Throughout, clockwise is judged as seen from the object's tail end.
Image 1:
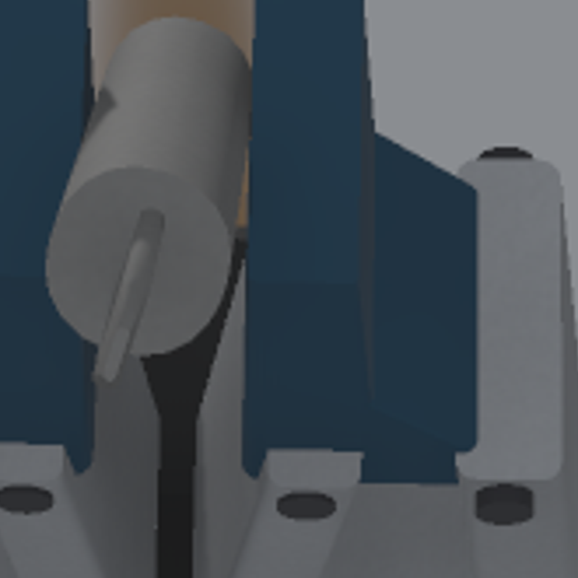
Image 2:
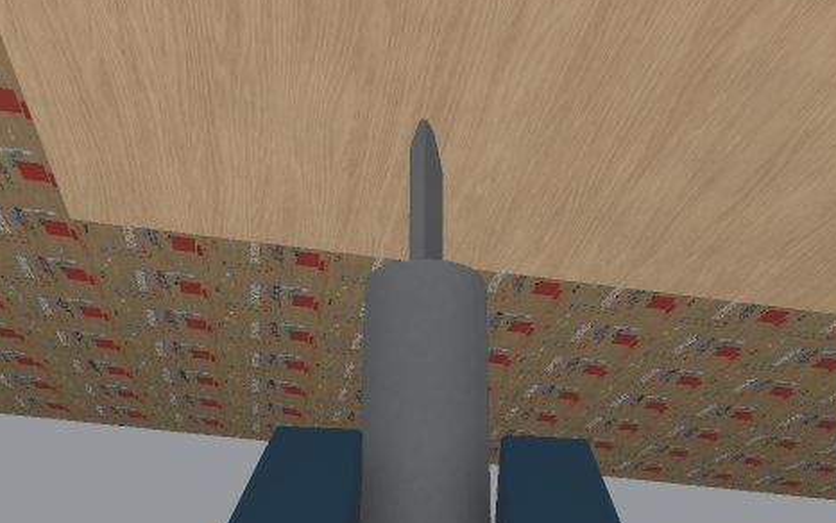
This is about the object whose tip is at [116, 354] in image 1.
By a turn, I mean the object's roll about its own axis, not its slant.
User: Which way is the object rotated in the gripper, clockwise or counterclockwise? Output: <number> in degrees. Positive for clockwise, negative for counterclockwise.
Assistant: -17.3
